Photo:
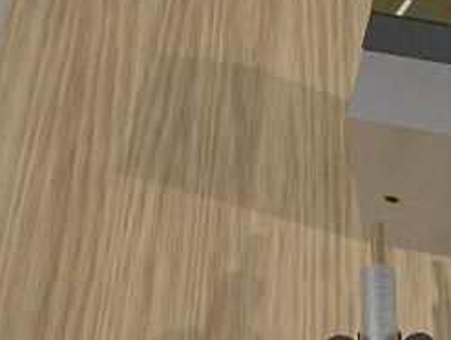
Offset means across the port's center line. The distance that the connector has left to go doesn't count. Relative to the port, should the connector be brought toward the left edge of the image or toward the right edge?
It should be brought toward the right edge.
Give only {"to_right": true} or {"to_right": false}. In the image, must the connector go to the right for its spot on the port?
{"to_right": true}
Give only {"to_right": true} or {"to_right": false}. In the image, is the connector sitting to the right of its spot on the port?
{"to_right": false}
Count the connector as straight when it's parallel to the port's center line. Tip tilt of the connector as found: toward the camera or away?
As found, the tip is tilted 13.2° away from the camera.
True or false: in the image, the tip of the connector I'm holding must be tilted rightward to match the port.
True
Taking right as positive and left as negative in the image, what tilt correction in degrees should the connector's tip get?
11.3°
